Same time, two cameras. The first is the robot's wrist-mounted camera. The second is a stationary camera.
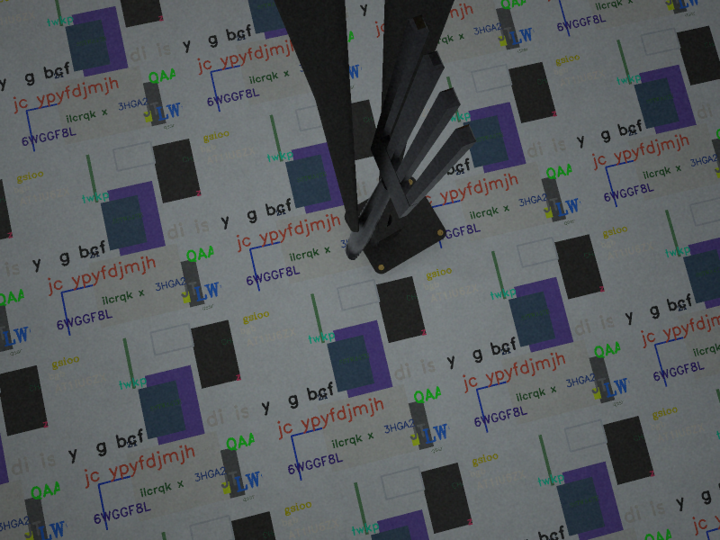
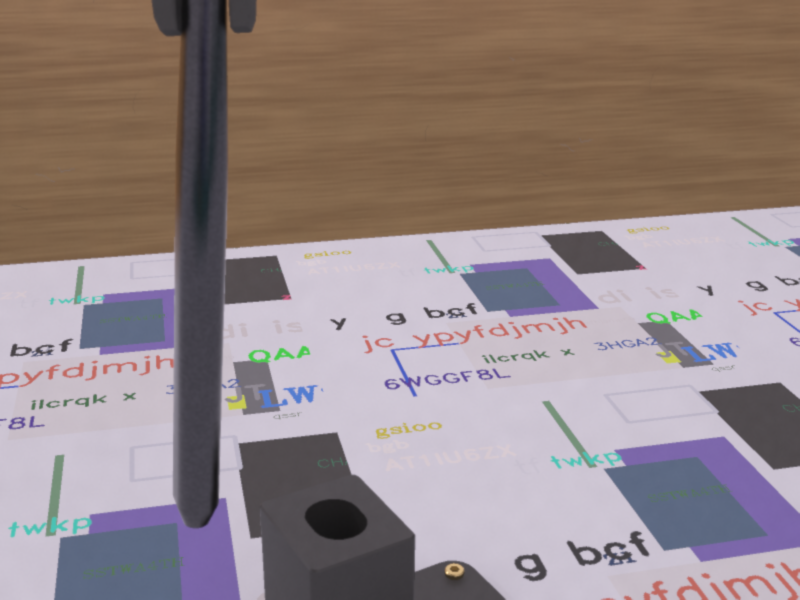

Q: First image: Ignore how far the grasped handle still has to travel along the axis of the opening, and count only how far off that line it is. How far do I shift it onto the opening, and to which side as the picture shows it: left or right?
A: 21 mm to the right
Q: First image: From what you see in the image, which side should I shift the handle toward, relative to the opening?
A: The right
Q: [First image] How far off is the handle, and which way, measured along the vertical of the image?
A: 26 mm toward the bottom
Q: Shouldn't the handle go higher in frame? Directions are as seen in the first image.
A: Yes
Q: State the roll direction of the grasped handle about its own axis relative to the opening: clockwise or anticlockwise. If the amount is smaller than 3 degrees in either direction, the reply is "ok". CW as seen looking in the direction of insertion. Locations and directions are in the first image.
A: Clockwise
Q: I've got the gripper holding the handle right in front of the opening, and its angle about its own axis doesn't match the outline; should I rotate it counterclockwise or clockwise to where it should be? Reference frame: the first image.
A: Rotate it 8° counterclockwise.
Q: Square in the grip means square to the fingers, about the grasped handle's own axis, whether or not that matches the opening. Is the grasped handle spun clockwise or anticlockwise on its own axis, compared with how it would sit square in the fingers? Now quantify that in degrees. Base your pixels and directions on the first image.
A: 21 degrees anticlockwise
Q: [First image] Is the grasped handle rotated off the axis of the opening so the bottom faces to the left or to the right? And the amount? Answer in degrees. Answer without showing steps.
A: 5 degrees left
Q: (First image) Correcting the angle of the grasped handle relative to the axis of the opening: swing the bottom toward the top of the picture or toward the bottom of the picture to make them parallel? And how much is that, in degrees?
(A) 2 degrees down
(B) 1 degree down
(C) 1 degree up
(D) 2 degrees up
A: D
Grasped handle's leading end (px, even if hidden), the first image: (351, 253)
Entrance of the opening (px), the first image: (382, 217)
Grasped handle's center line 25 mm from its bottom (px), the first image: (354, 246)
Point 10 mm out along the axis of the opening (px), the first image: (384, 214)
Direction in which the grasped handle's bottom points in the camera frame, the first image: [-0.10, 0.09, 0.99]
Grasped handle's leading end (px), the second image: (195, 518)
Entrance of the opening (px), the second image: (335, 518)
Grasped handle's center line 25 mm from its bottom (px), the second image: (197, 381)
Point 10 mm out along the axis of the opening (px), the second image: (335, 474)
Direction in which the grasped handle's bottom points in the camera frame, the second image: [-0.09, 0.93, 0.37]
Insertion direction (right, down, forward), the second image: [-0.01, 0.91, 0.40]
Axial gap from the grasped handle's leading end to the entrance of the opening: 18 mm
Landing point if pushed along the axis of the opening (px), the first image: (351, 256)
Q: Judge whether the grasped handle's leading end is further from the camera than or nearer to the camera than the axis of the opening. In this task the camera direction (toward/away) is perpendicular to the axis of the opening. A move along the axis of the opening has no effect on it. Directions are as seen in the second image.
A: Nearer
